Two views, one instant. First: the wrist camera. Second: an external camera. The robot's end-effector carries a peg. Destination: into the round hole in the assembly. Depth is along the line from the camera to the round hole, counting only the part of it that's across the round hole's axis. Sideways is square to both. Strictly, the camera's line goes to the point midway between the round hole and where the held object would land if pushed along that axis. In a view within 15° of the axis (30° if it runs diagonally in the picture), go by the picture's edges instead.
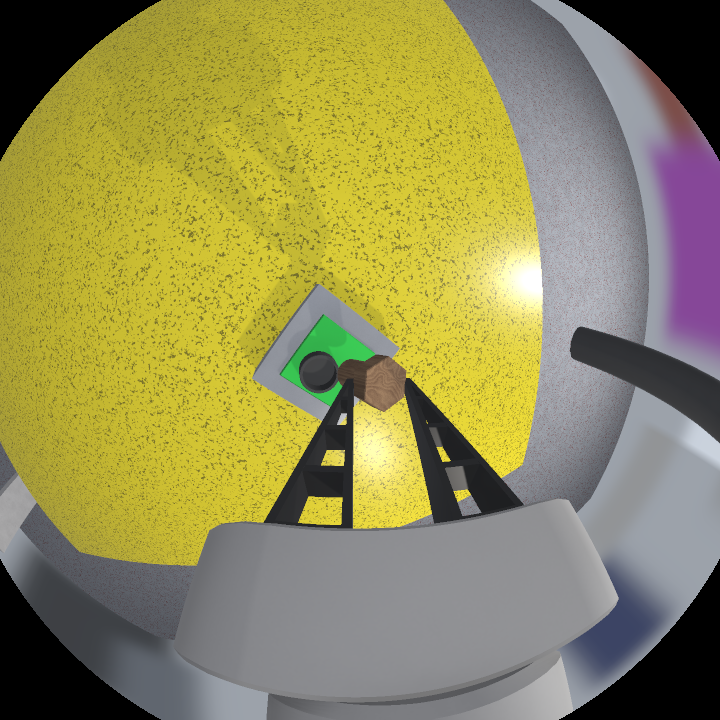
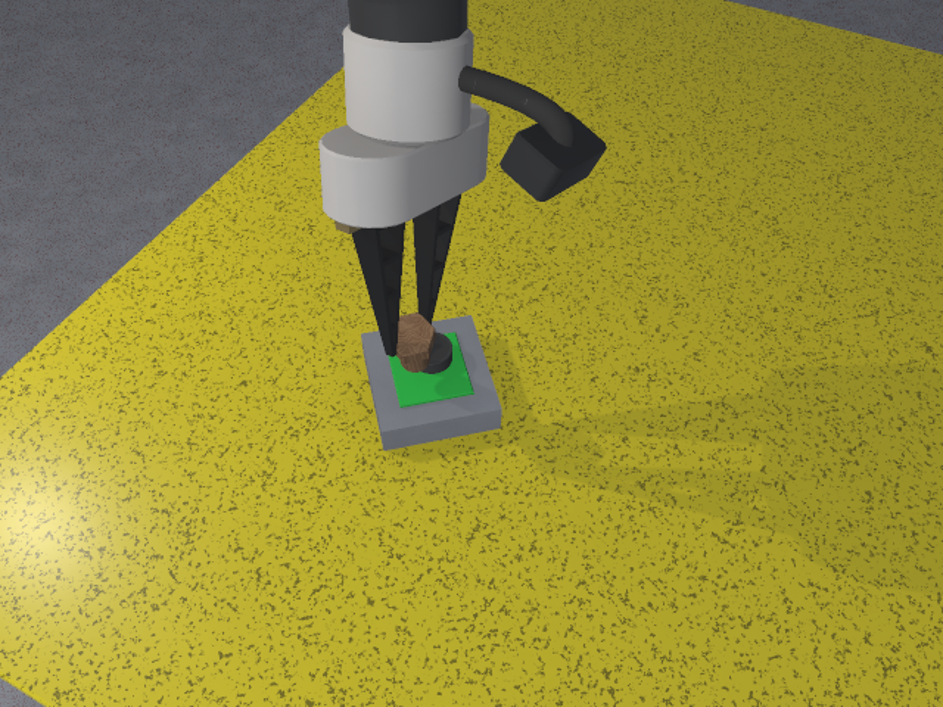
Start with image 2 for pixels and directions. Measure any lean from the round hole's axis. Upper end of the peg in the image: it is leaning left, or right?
left
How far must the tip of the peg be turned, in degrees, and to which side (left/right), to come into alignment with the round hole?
2.5 degrees, left
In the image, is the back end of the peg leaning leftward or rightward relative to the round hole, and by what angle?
Leftward, 2.5°
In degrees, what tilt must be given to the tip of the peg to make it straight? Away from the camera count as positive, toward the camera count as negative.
-17.3°
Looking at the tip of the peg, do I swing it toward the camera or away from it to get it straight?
Toward
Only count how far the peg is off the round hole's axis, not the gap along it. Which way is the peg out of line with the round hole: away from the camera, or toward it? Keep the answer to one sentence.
It is out of line toward the camera.
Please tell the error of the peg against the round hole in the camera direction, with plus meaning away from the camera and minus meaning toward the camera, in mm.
-18.4 mm
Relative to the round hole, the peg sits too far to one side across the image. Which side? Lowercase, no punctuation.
left
